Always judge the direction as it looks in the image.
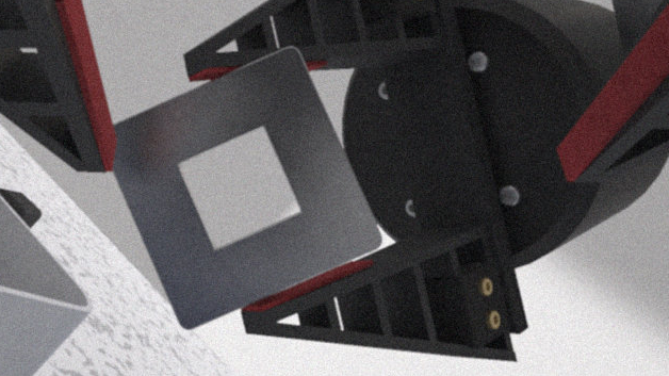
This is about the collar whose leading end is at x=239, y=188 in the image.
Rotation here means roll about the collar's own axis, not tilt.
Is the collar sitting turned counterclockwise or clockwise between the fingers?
counterclockwise
